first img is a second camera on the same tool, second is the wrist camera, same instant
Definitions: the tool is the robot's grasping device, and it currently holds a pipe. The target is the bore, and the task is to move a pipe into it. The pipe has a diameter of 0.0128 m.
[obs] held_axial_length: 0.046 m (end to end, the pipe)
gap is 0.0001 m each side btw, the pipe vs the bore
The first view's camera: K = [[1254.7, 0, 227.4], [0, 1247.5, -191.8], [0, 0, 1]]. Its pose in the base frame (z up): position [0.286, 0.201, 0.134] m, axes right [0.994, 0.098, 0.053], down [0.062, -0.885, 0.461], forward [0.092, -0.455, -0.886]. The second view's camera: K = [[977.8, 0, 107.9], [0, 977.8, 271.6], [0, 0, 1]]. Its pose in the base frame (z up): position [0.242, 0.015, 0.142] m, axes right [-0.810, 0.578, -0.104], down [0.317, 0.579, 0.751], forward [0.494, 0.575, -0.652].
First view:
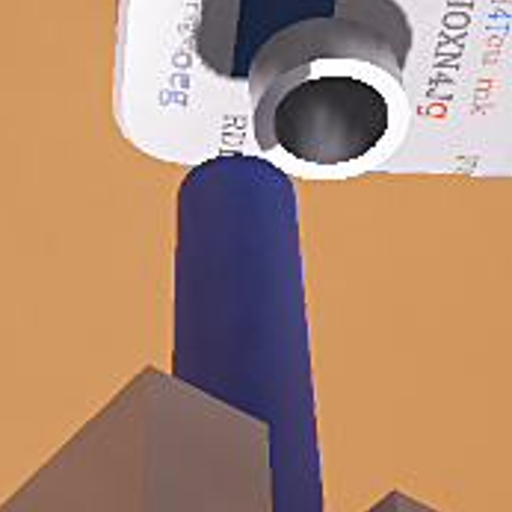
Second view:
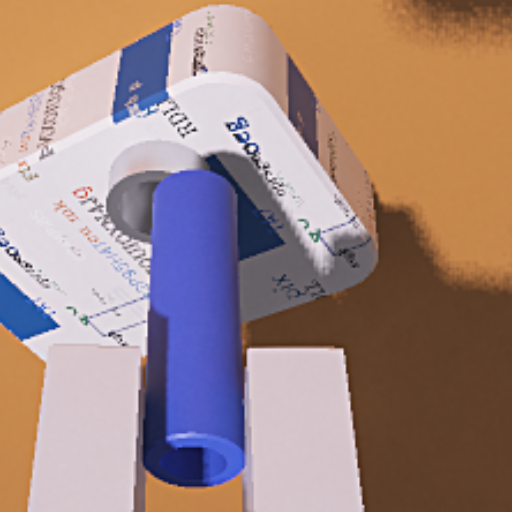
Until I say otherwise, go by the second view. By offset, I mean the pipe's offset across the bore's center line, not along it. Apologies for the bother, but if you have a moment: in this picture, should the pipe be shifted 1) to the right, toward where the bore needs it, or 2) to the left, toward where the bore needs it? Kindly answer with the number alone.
2
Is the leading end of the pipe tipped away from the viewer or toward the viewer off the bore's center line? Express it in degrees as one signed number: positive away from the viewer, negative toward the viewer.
0
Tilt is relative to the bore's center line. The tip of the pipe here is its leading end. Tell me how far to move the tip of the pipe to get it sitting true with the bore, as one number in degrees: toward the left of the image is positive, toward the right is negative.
-3°
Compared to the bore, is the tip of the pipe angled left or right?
Left.
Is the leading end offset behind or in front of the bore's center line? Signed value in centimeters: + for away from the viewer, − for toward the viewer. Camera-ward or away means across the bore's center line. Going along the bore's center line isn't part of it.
-1.02
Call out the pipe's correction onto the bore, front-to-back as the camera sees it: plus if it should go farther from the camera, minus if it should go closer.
+10.2 mm
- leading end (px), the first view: [236, 199]
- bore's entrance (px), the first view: [331, 120]
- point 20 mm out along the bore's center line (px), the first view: [357, 260]
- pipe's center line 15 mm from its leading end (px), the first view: [239, 311]
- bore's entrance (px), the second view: [157, 209]
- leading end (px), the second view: [194, 200]
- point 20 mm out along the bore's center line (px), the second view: [148, 301]
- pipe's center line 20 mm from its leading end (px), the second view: [194, 300]
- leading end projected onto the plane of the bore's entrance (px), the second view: [196, 166]
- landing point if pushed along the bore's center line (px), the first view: [232, 150]
